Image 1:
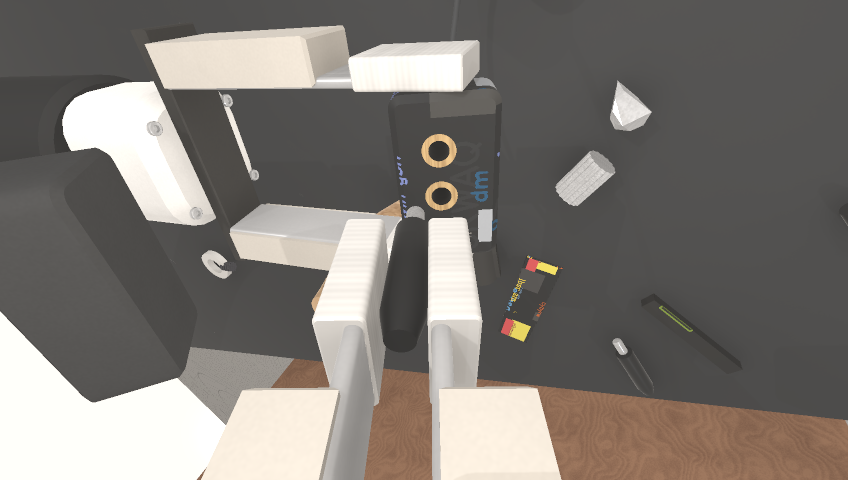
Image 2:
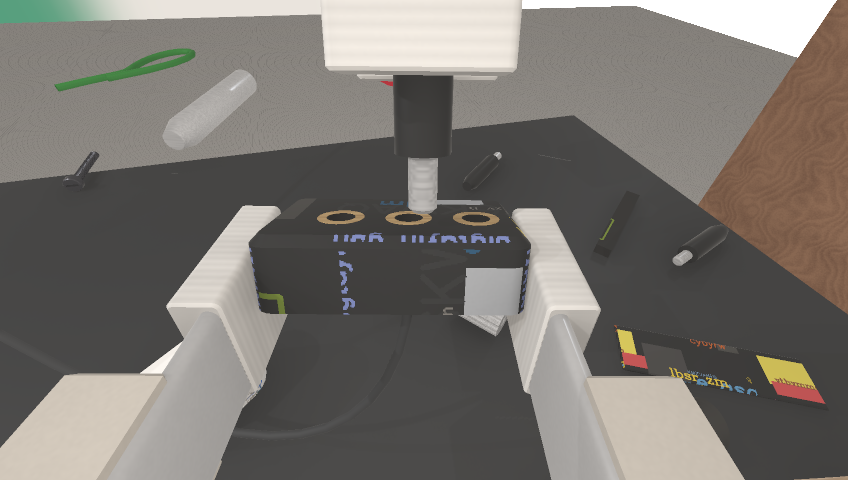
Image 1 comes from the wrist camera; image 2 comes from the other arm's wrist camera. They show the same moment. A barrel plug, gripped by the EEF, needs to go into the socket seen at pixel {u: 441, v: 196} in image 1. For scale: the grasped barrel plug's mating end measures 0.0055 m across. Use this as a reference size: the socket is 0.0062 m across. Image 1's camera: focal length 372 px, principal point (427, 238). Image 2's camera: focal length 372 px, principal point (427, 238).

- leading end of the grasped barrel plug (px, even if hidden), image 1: (415, 212)
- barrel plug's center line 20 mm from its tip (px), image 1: (411, 251)
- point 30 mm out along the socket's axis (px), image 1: (444, 254)
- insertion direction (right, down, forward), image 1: [0.01, -0.57, 0.82]
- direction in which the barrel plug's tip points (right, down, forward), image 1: [0.04, -0.56, 0.82]
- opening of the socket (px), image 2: (408, 217)
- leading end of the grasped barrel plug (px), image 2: (422, 211)
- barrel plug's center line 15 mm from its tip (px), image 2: (423, 130)
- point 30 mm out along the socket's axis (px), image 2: (407, 66)
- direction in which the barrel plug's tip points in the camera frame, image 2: [-0.01, 0.93, 0.37]
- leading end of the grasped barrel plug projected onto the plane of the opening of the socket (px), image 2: (422, 229)
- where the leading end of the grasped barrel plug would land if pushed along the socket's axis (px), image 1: (416, 206)
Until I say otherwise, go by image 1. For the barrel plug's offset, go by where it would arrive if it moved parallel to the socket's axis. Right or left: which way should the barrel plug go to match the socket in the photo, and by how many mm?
Right, 7.9 mm
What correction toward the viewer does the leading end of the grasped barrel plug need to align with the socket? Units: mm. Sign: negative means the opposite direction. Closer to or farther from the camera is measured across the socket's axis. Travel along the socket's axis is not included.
+3.7
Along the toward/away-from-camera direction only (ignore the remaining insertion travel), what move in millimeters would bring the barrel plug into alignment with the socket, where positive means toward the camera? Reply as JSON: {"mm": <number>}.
{"mm": 3.7}
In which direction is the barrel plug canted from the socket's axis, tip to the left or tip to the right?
right
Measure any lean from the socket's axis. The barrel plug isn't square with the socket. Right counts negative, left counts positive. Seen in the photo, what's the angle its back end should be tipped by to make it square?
-2°
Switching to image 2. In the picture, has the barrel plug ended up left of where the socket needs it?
No
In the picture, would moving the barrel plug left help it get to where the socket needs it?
Yes
